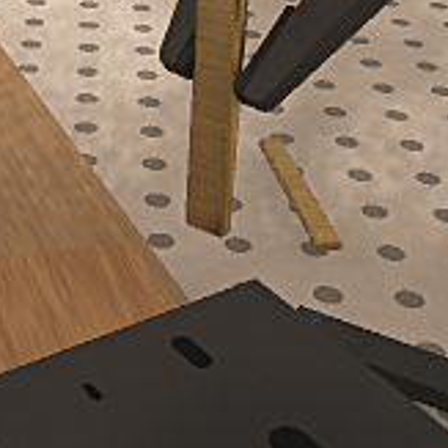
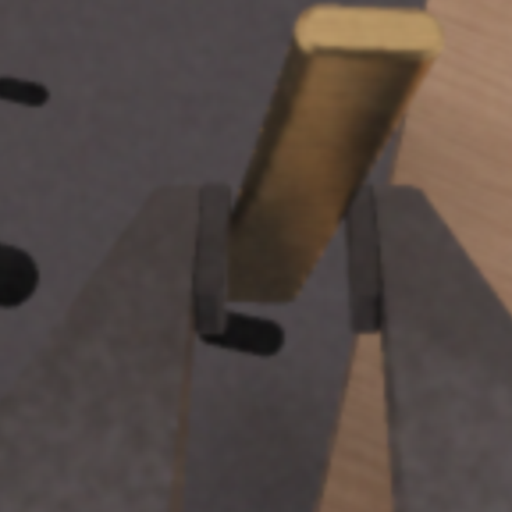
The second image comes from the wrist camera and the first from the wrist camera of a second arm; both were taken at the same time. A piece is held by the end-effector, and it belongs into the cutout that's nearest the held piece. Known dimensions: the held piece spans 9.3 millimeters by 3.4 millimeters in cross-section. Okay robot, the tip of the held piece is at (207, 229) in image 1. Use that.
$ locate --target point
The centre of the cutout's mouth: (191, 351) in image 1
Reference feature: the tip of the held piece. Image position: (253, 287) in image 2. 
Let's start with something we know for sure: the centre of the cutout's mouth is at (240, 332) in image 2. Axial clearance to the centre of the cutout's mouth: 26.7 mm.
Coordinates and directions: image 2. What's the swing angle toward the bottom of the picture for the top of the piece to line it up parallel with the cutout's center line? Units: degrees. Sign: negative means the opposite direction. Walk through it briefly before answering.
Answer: Leading end at (253, 287)
50 mm back along its center line: (322, 139)
If it were straight, that would be at (240, 110)
The difference has a component of 27.1 px toward the bottom of the picture
At about 12.68 px/mm, that's 27.1 / 12.68 = 2.1 mm
Its top leans asin(2.1 / 50) = 2° that way, so its leading end points toward the top of the picture
Answer: -2

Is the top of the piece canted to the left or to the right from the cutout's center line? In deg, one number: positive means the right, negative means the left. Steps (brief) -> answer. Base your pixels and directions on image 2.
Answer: Leading end at (253, 287)
50 mm back along its center line: (322, 139)
If it were straight, that would be at (240, 110)
The difference has a component of 81.9 px to the right
At about 13.64 px/mm, that's 81.9 / 13.64 = 6.0 mm
Its top leans asin(6.0 / 50) = 7° that way, so its leading end points to the left
Answer: 7

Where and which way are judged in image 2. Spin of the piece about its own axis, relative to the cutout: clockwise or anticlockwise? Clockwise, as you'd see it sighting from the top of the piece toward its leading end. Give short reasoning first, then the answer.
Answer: Across its leading end, its midline runs from (212, 286) to (293, 288)
Matched to the cutout, that would run from (213, 277) to (292, 297)
So it's rolled about 13° anticlockwise
Answer: anticlockwise

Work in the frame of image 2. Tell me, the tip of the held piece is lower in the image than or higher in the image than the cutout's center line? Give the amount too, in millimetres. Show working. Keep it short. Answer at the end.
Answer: Leading end at (253, 287), cutout at (240, 332)
Gap along the axis ≈ 26.7 mm
Pushed straight in, it lands at (257, 347)
Its miss has a component of 14.9 px toward the bottom of the picture
Scale that way ≈ 8.3 px/mm
Offset = 14.9 / 8.3 = 1.8 mm
Answer: 1.8 mm lower
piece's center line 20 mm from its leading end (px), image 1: (214, 124)
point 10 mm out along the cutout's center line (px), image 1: (198, 311)
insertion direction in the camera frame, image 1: [-0.05, 0.79, 0.61]
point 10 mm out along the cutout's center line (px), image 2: (237, 311)
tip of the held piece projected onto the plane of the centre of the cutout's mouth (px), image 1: (189, 342)

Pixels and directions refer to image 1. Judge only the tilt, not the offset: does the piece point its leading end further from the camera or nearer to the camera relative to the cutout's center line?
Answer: nearer

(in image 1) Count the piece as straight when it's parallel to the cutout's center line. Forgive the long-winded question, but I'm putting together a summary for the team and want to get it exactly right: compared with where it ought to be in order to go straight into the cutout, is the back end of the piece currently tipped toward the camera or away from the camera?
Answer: Away
